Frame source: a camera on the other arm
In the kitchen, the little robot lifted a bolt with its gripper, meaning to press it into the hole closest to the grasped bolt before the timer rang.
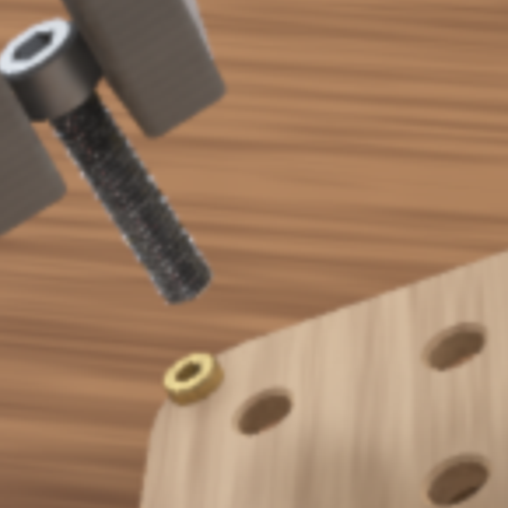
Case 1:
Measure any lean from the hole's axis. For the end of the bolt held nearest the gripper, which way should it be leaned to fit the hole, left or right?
right

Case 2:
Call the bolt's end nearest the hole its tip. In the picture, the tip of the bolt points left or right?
right

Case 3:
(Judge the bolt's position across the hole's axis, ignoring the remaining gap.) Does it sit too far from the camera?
Yes.
